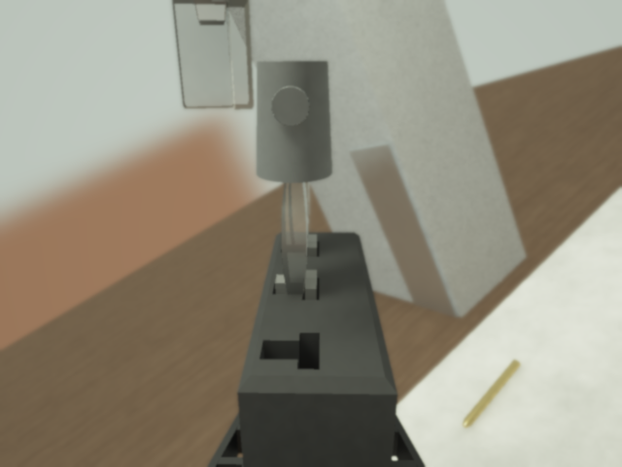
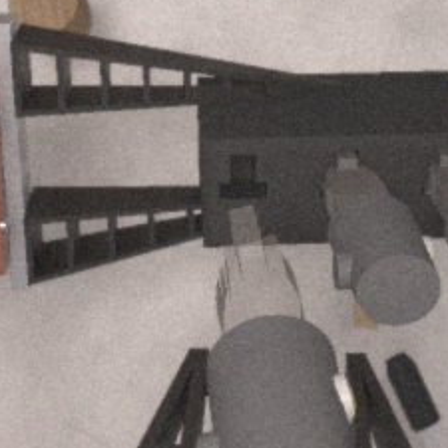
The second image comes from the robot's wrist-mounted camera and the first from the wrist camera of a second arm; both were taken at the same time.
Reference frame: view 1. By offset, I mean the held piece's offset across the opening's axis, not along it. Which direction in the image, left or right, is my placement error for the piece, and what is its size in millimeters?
Left, 12 mm
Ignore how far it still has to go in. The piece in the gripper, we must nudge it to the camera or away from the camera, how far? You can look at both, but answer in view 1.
Away from the camera, 1 mm.
